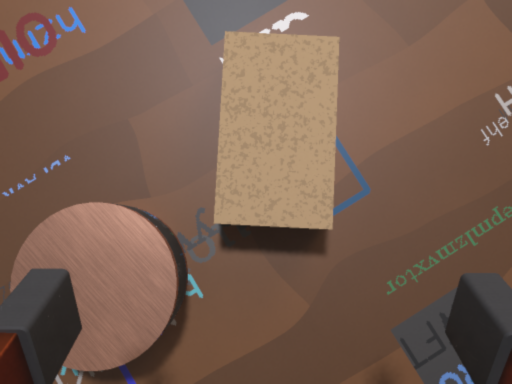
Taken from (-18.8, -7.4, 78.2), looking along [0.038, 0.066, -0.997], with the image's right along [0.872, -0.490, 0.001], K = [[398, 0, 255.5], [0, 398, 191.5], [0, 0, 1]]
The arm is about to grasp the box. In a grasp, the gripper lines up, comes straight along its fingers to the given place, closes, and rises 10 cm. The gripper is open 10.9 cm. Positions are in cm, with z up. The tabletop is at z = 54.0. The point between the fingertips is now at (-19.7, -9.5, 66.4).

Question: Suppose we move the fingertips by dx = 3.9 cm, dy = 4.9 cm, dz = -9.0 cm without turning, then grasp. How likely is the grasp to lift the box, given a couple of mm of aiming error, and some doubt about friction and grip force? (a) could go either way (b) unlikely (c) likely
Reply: a

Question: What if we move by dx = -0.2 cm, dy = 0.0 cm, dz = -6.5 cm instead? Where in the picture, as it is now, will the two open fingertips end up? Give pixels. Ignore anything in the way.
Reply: (137, 274) and (378, 276)
